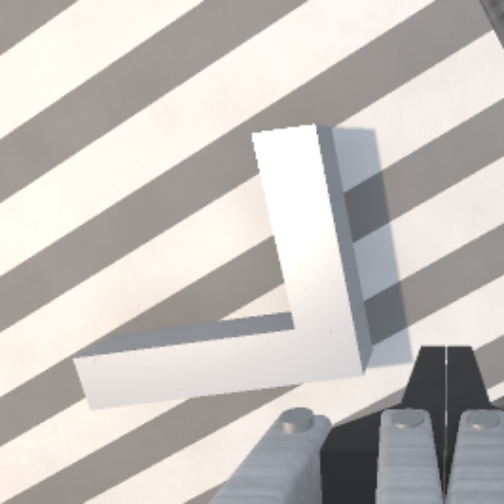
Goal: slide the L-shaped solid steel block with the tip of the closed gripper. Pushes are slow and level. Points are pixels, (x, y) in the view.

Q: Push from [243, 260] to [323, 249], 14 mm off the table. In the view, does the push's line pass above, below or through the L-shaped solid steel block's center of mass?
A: Above it

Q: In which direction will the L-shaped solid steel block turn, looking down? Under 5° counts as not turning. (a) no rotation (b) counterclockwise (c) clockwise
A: c
